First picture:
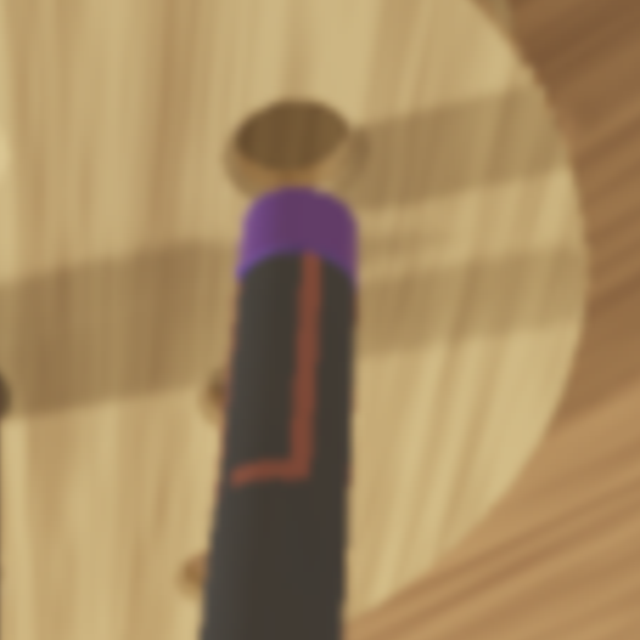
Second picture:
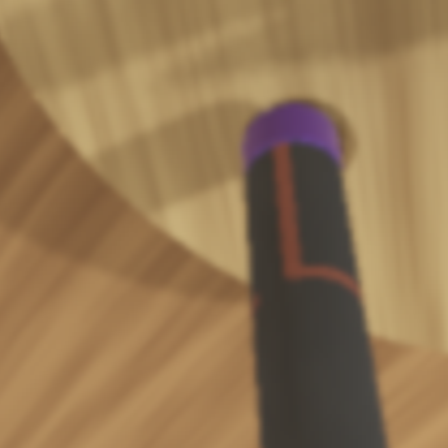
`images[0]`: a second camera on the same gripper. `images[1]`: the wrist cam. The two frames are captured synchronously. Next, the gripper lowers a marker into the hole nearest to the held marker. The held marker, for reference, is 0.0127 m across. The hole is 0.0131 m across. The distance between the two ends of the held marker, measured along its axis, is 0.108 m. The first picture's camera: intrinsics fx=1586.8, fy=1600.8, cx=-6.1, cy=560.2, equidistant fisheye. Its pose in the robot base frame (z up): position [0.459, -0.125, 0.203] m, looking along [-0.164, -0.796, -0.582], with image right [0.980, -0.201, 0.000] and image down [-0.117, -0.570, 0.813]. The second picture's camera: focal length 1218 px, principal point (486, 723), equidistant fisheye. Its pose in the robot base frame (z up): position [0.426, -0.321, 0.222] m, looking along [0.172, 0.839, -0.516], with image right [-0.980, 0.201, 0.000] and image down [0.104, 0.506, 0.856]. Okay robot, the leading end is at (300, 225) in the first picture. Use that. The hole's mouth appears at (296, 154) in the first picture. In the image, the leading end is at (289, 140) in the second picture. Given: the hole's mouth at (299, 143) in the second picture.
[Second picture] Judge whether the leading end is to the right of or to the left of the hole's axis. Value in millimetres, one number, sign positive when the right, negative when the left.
-1
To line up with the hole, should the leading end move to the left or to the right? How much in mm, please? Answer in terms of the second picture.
1 mm right
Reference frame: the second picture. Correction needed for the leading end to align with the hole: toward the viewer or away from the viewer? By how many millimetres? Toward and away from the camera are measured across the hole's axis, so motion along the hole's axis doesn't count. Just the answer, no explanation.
4 mm away
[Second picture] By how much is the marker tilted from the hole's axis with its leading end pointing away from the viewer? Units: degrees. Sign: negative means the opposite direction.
3
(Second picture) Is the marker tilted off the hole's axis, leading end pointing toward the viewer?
No
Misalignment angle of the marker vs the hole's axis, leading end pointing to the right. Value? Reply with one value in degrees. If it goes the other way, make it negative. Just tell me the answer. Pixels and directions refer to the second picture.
-9
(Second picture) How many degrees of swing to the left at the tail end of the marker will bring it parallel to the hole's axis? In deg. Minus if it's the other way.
9
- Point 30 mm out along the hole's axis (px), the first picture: (337, 361)
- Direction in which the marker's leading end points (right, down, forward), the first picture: [0.17, -0.80, 0.57]
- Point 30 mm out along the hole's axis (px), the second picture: (272, 271)
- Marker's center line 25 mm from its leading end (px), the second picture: (300, 245)
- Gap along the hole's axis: 6 mm
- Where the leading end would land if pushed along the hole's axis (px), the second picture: (294, 116)
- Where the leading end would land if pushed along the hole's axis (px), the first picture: (292, 185)
